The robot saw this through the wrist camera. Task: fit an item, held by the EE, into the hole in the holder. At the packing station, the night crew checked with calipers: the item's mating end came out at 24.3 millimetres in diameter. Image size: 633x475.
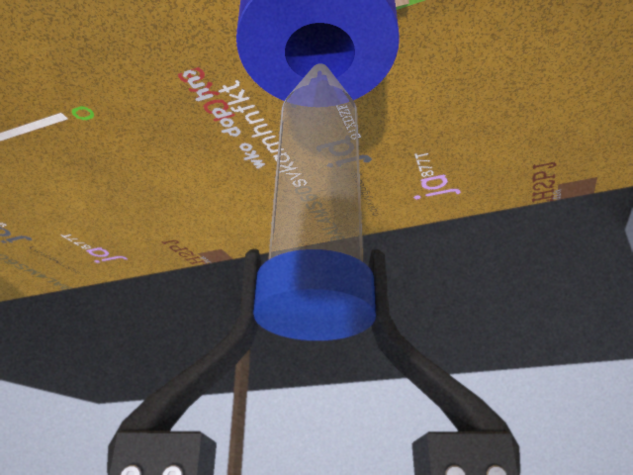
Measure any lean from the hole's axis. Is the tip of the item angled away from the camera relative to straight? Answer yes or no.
yes
